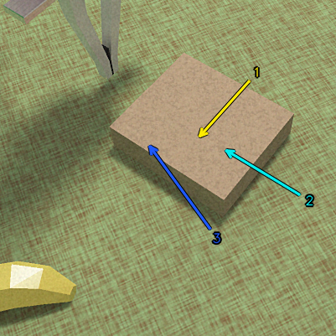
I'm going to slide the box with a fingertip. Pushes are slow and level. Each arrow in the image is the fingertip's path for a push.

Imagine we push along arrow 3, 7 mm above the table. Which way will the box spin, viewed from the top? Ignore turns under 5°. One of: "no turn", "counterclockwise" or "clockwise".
clockwise
